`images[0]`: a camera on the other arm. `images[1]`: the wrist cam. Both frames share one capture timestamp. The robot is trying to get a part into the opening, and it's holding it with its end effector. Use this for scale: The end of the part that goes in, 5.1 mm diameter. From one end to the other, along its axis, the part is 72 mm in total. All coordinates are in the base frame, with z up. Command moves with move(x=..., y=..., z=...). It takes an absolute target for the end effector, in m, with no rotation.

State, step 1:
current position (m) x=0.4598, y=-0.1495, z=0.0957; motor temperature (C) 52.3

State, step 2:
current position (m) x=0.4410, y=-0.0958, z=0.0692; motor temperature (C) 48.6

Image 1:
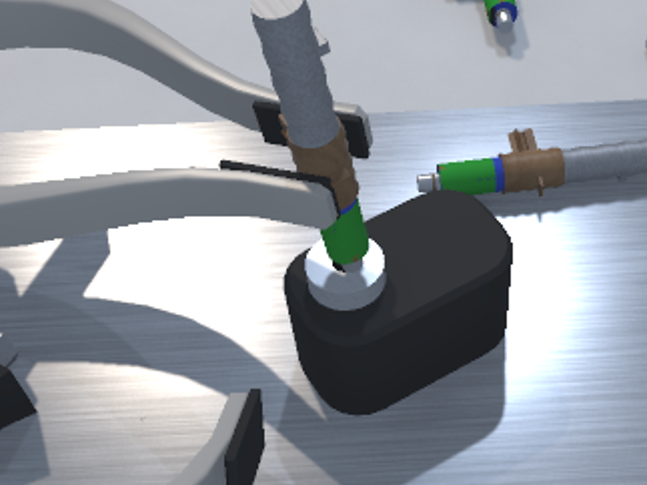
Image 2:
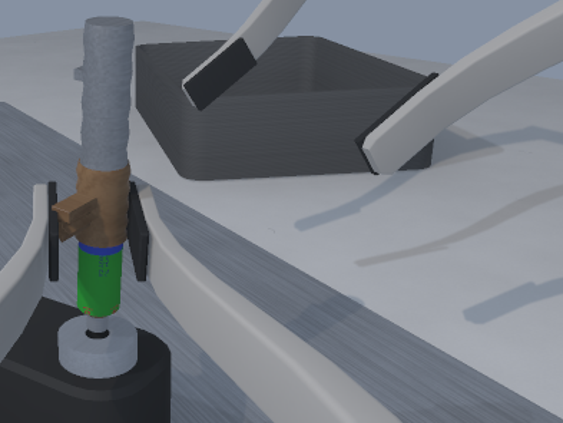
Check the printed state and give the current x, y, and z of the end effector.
x=0.4410, y=-0.0958, z=0.0692

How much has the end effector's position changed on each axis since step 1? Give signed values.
x=-0.0188, y=0.0537, z=-0.0265
